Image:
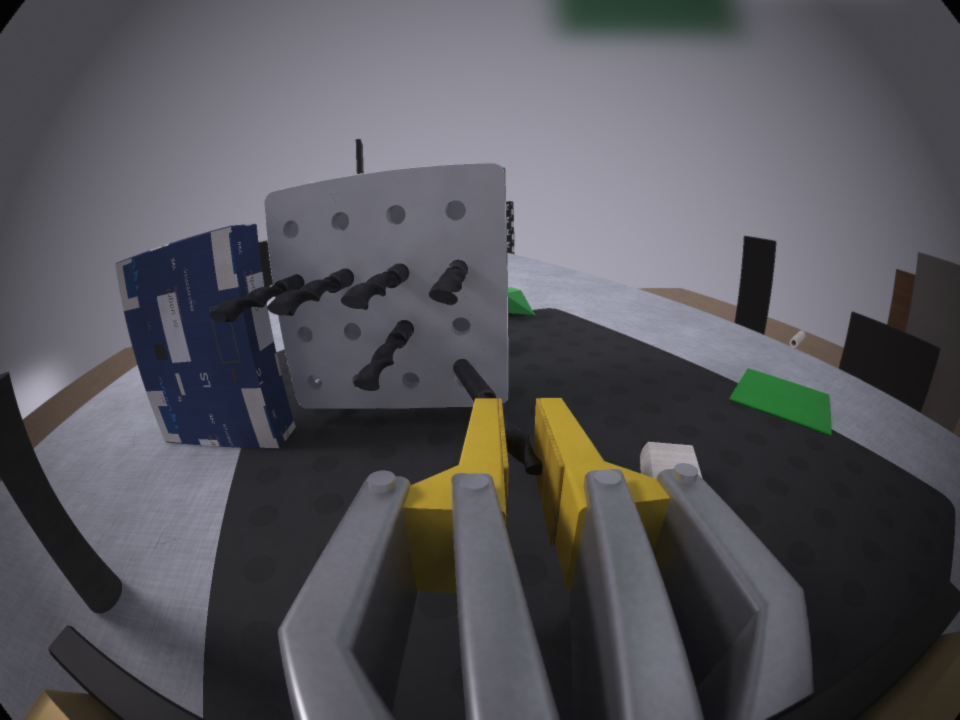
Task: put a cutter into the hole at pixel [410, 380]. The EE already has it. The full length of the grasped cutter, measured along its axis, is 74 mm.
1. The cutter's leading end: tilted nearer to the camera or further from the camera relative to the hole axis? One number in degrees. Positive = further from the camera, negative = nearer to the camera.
7

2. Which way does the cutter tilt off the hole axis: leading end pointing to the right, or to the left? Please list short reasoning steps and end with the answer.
Leading end at [461, 366]
50 mm back along its center line: [504, 424]
If it were straight, that would be at [451, 431]
The difference has a component of 48.2 px to the right
At about 3.35 px/mm, that's 48.2 / 3.35 = 14.4 mm
Its tail end leans asin(14.4 / 50) = 17° that way, so its leading end points to the left
Final answer: Left

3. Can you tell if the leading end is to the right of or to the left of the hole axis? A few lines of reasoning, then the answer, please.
Leading end at [461, 366], hole at [410, 380]
Gap along the axis ≈ 4.1 mm
Pushed straight in, it lands at [461, 363]
Its miss has a component of 44.0 px to the right
Scale that way ≈ 2.31 px/mm
Offset = 44.0 / 2.31 = 19.0 mm
Final answer: Right

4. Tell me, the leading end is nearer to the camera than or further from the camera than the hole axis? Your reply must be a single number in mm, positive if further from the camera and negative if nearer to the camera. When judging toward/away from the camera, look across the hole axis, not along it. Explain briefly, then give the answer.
Leading end at [461, 366], hole at [410, 380]
Gap along the axis ≈ 4.1 mm
Pushed straight in, it lands at [461, 363]
Its miss has a component of 32.0 px nearer to the camera
Scale that way ≈ 2.11 px/mm
Offset = 32.0 / 2.11 = 15.2 mm
Final answer: -15.2

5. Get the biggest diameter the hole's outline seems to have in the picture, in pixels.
18

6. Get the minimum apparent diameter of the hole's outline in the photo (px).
16

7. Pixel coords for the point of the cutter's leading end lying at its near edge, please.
[463, 359]

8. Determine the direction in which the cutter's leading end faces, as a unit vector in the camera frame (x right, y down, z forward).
[-0.31, -0.35, 0.89]
